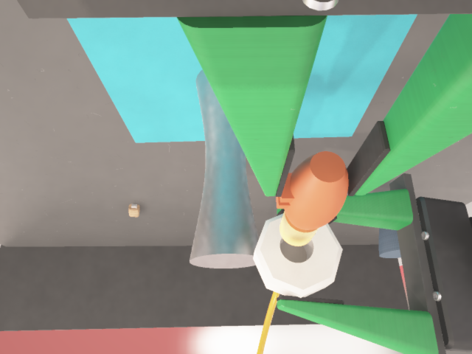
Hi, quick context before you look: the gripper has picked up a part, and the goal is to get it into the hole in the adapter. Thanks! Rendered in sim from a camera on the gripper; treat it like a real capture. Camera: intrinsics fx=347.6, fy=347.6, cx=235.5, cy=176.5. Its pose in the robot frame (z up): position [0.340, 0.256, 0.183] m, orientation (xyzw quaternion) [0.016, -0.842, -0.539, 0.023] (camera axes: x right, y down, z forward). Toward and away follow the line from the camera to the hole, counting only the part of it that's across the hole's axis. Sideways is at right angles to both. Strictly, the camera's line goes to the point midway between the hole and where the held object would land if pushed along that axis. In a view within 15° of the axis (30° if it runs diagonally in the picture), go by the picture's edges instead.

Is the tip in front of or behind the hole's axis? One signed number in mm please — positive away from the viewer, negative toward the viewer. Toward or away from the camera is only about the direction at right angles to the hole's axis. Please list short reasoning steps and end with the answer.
Tip at (296, 229), hole at (296, 246)
Gap along the axis ≈ 9.9 mm
Pushed straight in, it lands at (293, 235)
Its miss has a component of 7.8 px away from the viewer
Scale that way ≈ 1.81 px/mm
Offset = 7.8 / 1.81 = 4.3 mm
=> 4.3
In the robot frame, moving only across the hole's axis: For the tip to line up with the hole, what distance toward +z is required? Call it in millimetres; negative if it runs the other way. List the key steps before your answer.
Move to the right ≈ 4.0 mm, along [-0.85, -0.06, 0.53]
Move away from the viewer ≈ -4.3 mm, along [-0.53, -0.01, -0.85]
z: 4.0 × 0.53 + -4.3 × -0.85 = 5.8 mm
=> 5.8
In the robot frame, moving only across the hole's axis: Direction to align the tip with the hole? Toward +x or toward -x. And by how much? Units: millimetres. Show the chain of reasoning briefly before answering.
Move to the right ≈ 4.0 mm, along [-0.85, -0.06, 0.53]
Move away from the viewer ≈ -4.3 mm, along [-0.53, -0.01, -0.85]
x: 4.0 × -0.85 + -4.3 × -0.53 = -1.1 mm
=> -x, 1.1 mm
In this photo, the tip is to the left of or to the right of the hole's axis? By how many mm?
Left, 4.0 mm
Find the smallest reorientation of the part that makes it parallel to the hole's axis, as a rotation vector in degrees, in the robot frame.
[0, 0, 0]
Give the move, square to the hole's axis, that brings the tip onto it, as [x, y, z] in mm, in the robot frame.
[-1.1, -0.2, 5.8]
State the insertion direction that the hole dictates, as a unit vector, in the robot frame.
[-0.05, 1.00, 0.03]
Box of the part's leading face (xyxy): [280, 214, 312, 245]
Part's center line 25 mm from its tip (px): (305, 212)
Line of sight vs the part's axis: 20°
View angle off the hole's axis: 18°
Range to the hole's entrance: 18.8 cm
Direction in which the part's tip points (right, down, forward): [0.00, 0.44, 0.90]
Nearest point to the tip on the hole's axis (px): (299, 240)
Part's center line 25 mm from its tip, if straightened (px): (305, 212)
